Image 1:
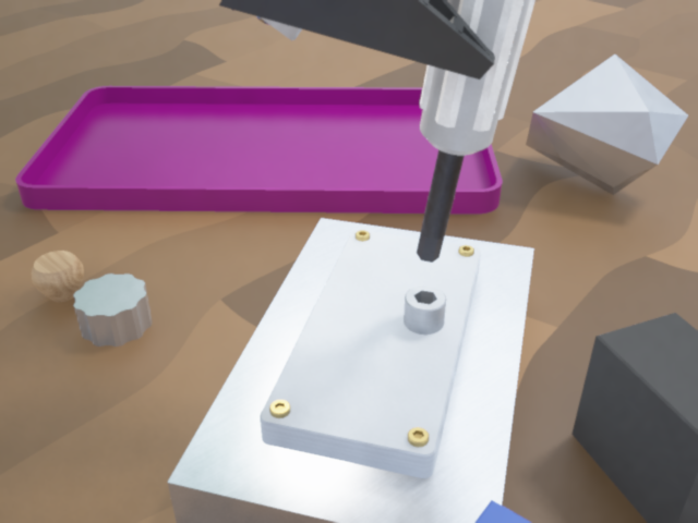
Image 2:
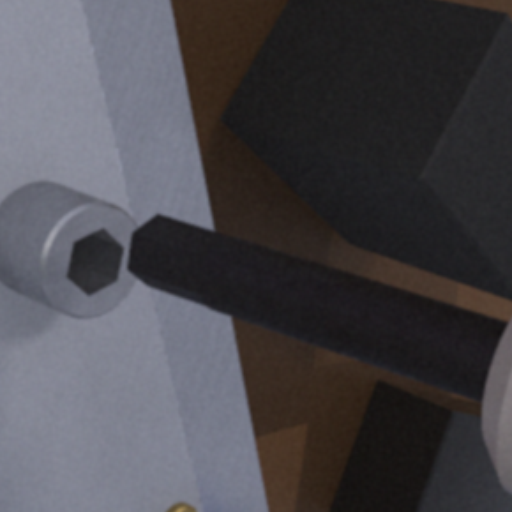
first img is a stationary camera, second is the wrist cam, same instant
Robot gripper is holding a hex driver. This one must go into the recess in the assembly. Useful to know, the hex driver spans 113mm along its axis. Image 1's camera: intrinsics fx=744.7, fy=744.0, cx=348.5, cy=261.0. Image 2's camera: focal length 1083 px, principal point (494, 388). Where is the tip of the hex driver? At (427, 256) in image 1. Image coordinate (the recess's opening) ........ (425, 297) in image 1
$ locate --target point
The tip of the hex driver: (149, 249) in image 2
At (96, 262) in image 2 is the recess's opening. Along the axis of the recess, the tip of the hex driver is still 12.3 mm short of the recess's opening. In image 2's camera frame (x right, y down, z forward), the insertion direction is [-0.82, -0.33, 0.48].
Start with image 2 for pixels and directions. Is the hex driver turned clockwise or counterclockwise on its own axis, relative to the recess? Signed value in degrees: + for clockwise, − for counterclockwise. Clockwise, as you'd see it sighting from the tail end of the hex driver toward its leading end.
-5
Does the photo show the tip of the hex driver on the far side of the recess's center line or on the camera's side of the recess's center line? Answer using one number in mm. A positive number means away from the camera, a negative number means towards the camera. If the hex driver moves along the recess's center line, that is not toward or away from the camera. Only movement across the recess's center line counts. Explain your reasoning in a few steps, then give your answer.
Image 2: leading end at (149, 249), recess at (96, 262)
Image 1: leading end at (427, 256), recess at (425, 297)
Let g be the gap along the axis, d the offset away from image 2's camera, and s the offset downward in image 2
s ≈ -3.5 mm
In image 2 it looks 4.2 mm out along the axis: 0.65 g + 0.76 d + 0.02 s = 4.2
In image 1 it looks 13.4 mm out along the axis: 0.79 g - 0.47 d - 0.38 s = 13.4
Solving: g = 12.3 mm, d = -4.9 mm
Answer: -4.9
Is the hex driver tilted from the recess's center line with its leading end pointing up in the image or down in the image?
Down
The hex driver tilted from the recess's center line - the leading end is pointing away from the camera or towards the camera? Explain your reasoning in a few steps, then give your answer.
If it were straight, the hex driver would be seen about 43° from end-on
It's seen about 50° from end-on
Its tail end leans 50 - 43 = 7° away from the camera, so its leading end points towards the camera
Answer: Towards
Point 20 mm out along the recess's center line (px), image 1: (429, 246)
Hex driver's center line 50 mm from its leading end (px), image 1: (458, 121)
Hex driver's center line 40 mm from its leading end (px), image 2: (487, 360)
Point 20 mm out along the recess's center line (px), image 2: (218, 313)
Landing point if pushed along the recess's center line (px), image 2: (74, 219)
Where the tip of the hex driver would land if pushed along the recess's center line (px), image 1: (425, 286)
